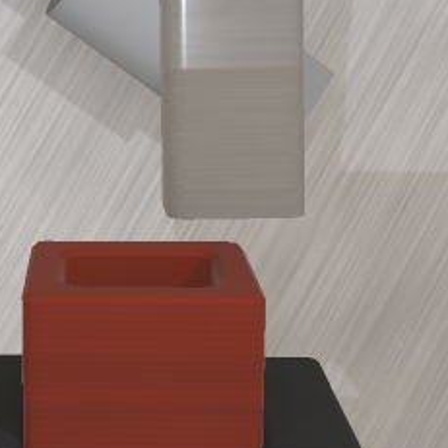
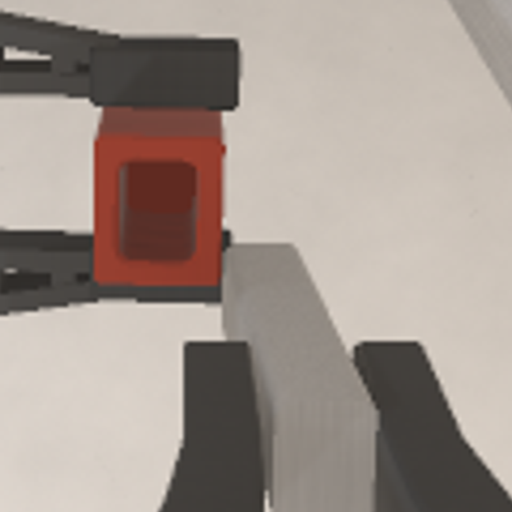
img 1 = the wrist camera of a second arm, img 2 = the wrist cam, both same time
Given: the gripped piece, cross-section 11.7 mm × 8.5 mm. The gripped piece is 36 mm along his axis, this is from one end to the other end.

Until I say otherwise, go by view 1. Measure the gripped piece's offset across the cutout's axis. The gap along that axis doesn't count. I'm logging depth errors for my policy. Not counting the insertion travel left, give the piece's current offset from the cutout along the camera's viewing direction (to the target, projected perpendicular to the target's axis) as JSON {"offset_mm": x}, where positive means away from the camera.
{"offset_mm": 12}
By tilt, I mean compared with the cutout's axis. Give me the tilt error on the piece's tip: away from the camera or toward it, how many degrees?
Toward the camera, 4°
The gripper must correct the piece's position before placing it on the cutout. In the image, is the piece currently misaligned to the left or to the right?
To the right
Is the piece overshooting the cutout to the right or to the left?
right
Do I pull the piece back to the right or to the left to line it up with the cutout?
left
